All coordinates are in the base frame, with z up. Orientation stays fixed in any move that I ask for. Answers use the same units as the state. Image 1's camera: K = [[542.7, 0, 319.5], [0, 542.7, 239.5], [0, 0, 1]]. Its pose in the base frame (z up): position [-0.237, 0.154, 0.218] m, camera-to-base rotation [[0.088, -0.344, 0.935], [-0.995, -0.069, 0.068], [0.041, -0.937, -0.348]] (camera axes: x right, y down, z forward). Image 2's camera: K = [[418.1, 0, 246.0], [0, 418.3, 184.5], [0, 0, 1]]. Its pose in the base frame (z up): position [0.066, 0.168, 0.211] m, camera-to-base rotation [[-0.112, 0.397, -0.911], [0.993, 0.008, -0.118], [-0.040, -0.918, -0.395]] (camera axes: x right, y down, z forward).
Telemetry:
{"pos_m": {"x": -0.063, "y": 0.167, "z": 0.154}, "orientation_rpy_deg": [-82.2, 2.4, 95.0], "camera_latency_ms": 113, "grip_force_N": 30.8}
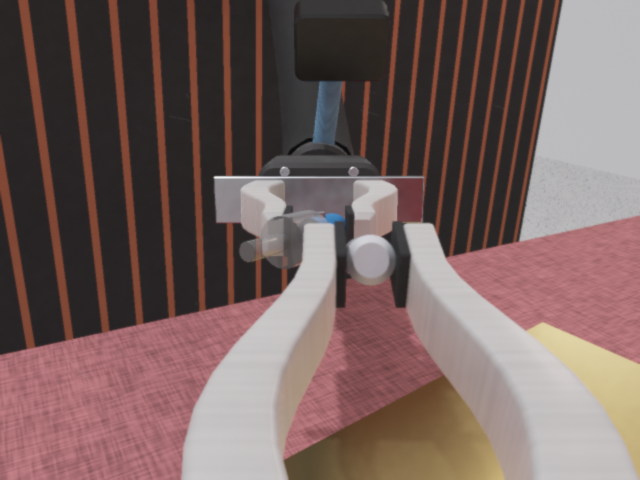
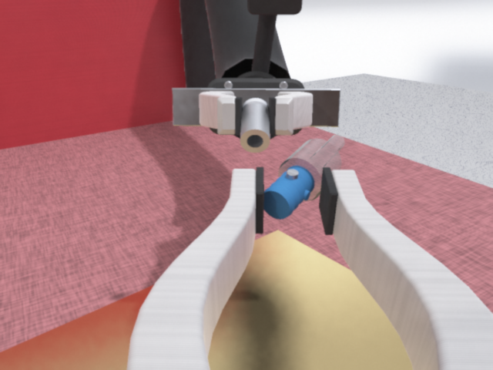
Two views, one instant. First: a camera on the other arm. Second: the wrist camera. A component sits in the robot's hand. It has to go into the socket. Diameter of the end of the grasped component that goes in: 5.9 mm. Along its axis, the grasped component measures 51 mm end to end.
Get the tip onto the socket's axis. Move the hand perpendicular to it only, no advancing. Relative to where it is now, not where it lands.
{"x": 0.002, "y": -0.033, "z": 0.000}
